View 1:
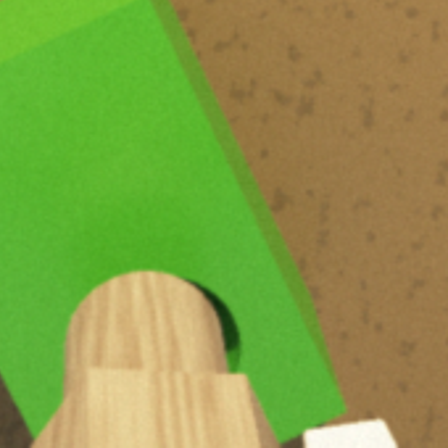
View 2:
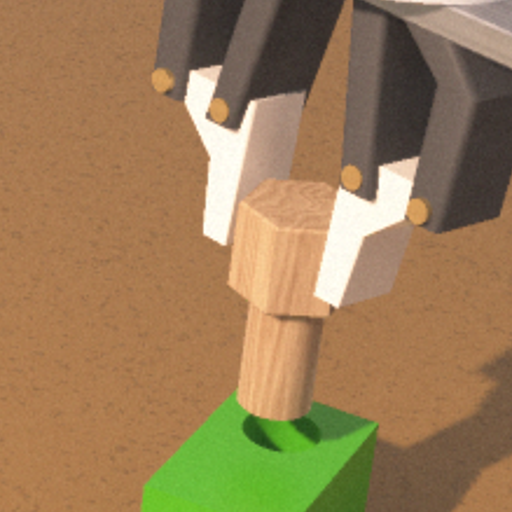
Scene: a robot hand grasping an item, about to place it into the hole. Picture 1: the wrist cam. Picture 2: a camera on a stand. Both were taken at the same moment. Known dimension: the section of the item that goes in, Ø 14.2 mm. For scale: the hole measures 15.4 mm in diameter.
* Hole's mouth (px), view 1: (161, 351)
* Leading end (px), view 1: (143, 346)
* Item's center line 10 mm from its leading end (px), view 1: (148, 402)
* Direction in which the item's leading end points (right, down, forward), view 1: [-0.10, -0.14, 0.99]
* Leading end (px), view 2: (274, 400)
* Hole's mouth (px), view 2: (281, 430)
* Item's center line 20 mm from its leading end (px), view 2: (287, 308)
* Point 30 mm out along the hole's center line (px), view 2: (301, 294)
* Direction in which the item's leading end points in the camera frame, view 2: [-0.10, 0.92, 0.38]
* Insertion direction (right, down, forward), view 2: [-0.10, 0.92, 0.38]
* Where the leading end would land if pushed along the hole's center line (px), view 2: (268, 443)
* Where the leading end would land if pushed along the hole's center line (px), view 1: (140, 300)

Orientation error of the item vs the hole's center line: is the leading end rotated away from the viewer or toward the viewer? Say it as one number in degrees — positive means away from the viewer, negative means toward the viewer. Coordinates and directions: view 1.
0

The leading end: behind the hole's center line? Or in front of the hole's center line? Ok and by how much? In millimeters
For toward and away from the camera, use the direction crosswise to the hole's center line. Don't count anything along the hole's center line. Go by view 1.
5.5 mm in front

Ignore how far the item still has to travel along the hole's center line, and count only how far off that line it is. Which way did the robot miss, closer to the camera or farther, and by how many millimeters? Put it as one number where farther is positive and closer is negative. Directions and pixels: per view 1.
-5.5 mm
